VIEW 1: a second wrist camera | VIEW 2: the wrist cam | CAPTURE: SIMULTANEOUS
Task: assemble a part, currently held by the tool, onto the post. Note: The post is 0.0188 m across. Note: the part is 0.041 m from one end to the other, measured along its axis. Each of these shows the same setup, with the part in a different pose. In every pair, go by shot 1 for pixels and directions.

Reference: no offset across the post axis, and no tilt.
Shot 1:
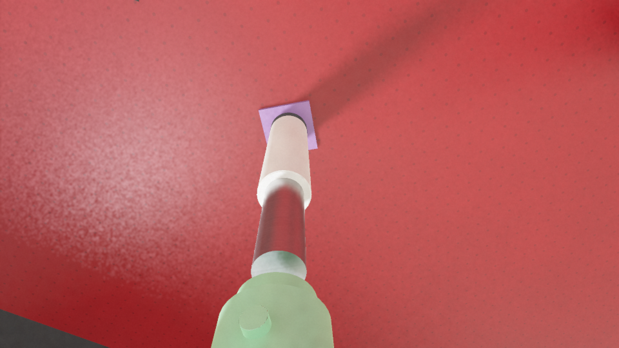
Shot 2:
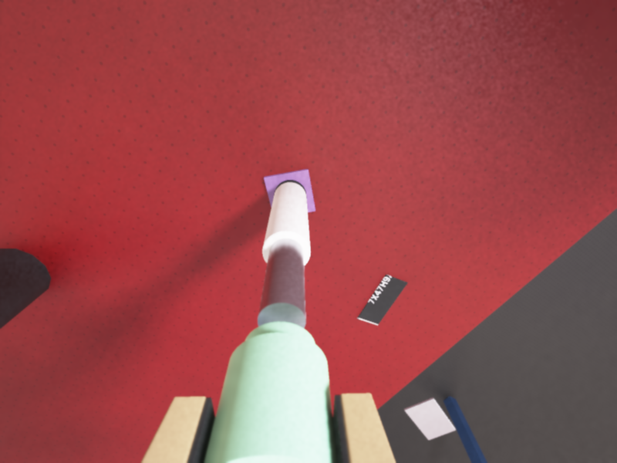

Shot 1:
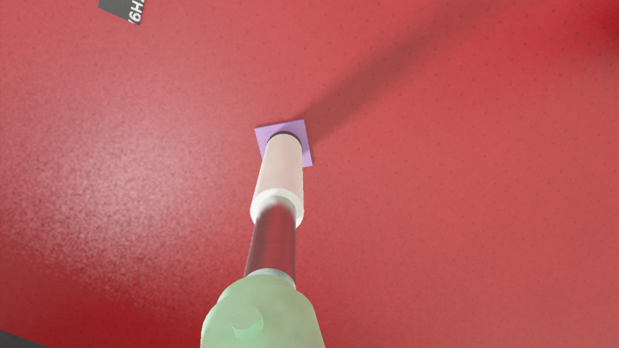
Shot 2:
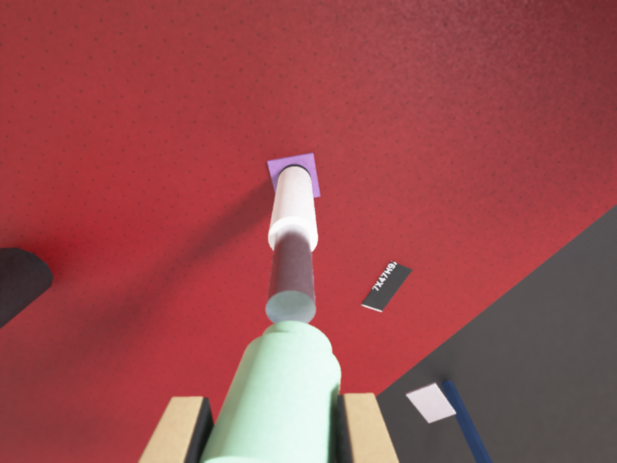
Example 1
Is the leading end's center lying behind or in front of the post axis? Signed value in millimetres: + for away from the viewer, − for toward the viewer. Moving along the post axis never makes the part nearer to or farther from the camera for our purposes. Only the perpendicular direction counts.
-5

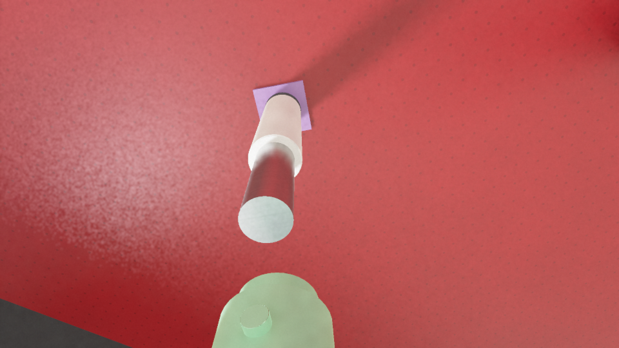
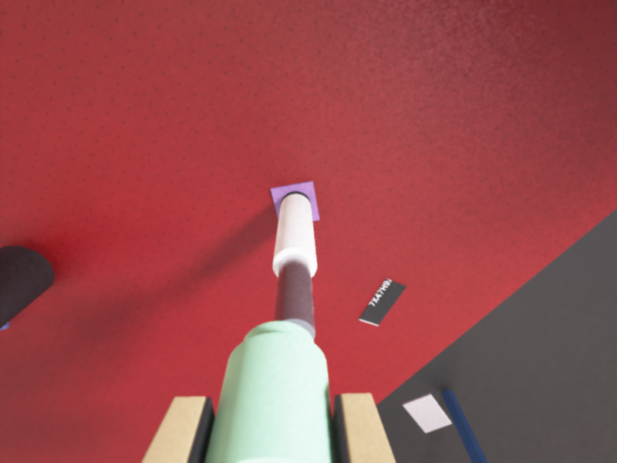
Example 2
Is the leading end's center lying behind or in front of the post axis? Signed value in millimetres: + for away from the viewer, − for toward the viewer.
16

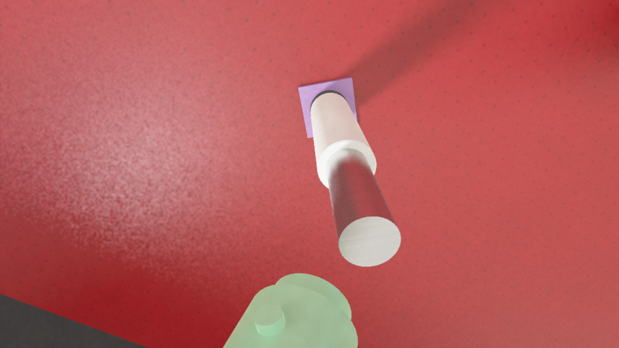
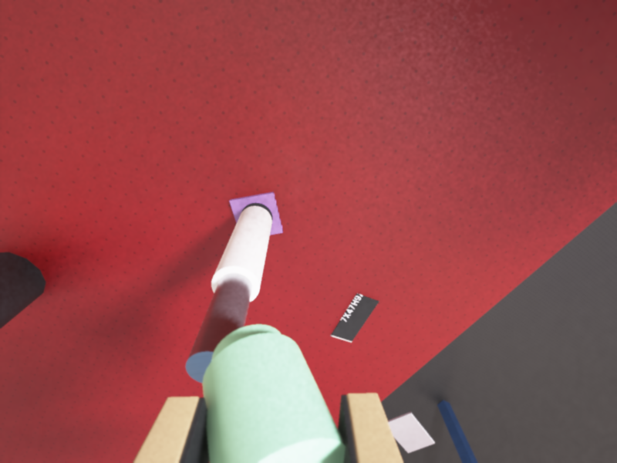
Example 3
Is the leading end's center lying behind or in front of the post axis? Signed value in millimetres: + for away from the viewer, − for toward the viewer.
14
